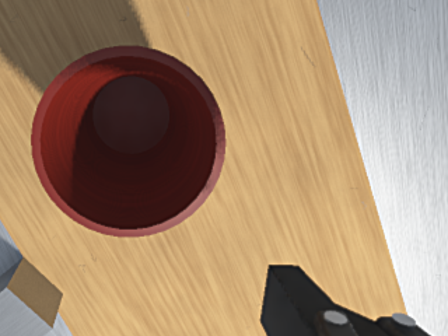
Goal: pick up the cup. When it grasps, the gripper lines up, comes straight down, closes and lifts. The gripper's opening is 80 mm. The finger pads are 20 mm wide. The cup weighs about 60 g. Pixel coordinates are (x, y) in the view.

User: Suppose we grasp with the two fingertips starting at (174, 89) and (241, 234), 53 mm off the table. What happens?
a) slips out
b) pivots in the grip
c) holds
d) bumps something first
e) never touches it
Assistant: d
